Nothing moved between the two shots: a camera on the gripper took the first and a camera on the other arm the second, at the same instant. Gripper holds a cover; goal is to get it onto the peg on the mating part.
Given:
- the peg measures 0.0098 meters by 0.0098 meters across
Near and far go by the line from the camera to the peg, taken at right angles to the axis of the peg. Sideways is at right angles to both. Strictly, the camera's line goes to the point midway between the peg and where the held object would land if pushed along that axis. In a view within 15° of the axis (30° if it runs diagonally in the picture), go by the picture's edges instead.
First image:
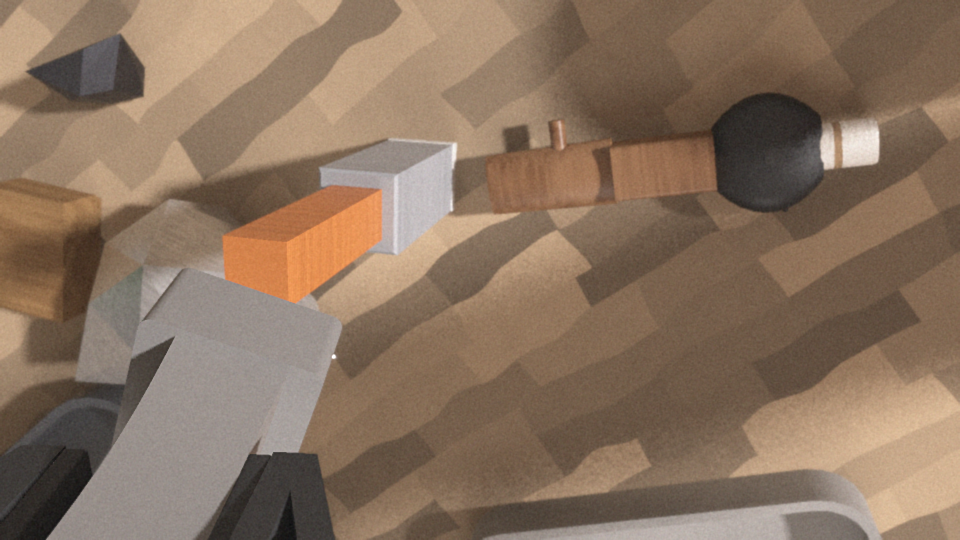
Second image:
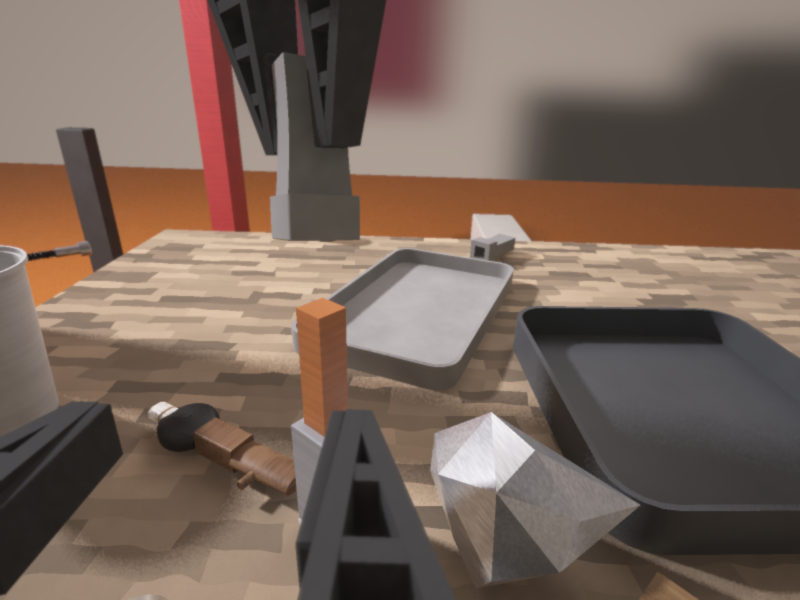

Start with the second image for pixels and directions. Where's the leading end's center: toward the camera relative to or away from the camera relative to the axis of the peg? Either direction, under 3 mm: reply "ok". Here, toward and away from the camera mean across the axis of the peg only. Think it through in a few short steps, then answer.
The second image: leading end at (315, 239), peg at (320, 307)
The first image: leading end at (245, 356), peg at (255, 272)
Let g be the gap along the axis, d the offset away from the second image's camera, and s the offset to the right in the second image
s ≈ -0.6 mm
In the second image it looks 19.1 mm out along the axis: 0.9 g + 0.43 d = 19.1
In the first image it looks 8.1 mm across the axis (down is positive): 0.95 d + 0.3 s = 8.1
Solving: g = 17.1 mm, d = 8.7 mm
So: away
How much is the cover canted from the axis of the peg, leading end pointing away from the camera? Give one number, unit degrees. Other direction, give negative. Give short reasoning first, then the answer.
If it were straight, the cover would be seen about 73° from end-on
It's seen about 88° from end-on
Its tail end leans 88 - 73 = 15° away from the camera, so its leading end points toward the camera
So: -15
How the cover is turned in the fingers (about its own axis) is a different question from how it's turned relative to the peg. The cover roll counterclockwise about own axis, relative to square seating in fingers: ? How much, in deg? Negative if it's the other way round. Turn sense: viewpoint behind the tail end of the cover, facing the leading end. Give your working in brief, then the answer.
Across its leading end, its midline runs from (279, 239) to (347, 239)
Square in the fingers, that would run from (285, 240) to (341, 238)
So it's rolled about 20° clockwise
So: -20
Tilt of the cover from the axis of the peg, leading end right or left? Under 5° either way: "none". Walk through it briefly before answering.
Leading end at (315, 239)
30 mm back along its center line: (312, 126)
If it were straight, that would be at (309, 125)
The difference has a component of 2.8 px right
At about 3.91 px/mm, that's 2.8 / 3.91 = 0.7 mm
Its tail end leans asin(0.7 / 30) = 1° that way, so its leading end points left
So: none
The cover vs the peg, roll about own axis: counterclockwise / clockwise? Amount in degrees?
20° clockwise
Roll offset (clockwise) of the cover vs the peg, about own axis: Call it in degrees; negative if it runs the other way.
20
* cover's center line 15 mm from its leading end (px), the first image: (204, 436)
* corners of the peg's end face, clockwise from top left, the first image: (222, 235), (286, 242), (288, 308), (226, 300)
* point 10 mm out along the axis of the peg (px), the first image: (219, 293)
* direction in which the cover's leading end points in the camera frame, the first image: [0.03, -0.47, 0.88]
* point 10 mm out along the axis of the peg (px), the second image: (319, 274)
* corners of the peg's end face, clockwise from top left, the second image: (295, 307), (322, 297), (345, 307), (318, 319)
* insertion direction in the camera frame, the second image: [-0.03, 0.91, 0.42]
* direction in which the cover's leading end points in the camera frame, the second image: [0.00, 0.99, 0.17]
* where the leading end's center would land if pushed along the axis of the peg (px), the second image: (317, 295)
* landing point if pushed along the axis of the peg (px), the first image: (303, 311)
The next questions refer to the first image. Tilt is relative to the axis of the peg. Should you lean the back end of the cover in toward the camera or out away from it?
away
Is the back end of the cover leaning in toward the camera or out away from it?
toward
